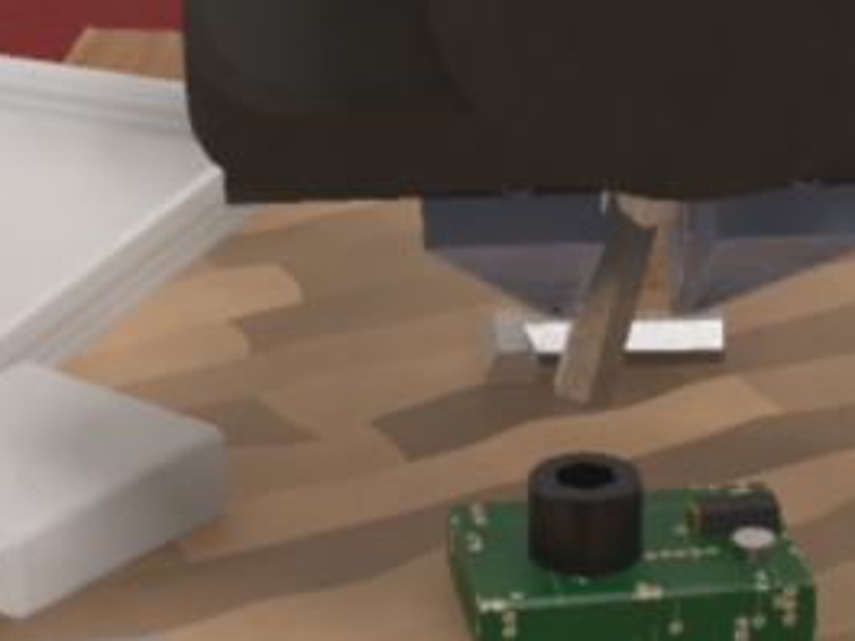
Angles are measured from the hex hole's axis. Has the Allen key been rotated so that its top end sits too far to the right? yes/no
yes

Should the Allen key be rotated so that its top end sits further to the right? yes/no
no

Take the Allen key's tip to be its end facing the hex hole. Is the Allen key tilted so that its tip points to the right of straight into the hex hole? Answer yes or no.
no
